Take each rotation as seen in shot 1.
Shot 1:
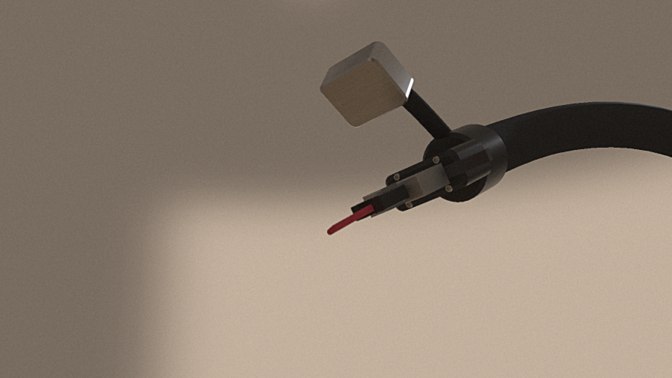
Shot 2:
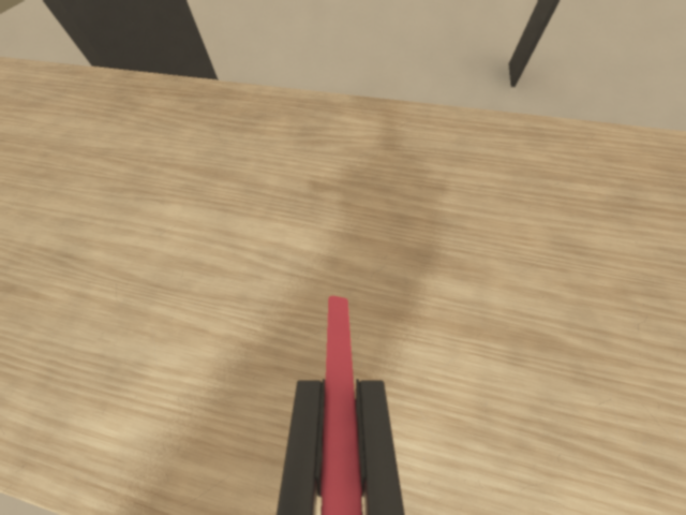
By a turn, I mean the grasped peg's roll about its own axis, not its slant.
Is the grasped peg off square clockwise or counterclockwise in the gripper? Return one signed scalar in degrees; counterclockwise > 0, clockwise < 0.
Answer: 15

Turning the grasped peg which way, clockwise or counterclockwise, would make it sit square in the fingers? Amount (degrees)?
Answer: 15° clockwise
